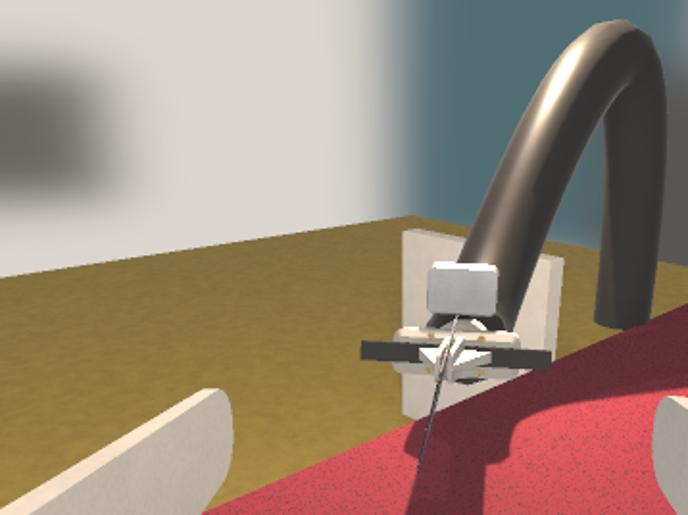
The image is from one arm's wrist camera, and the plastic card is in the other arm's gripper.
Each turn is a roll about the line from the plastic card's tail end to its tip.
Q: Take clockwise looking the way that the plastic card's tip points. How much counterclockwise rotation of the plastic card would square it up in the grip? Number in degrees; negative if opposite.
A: -11
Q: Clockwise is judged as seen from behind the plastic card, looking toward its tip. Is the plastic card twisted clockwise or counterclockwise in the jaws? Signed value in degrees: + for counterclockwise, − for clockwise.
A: +11
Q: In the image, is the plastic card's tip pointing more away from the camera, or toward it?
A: toward
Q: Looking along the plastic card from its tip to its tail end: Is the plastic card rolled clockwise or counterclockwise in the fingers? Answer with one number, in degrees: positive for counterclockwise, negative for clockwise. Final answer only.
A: -11
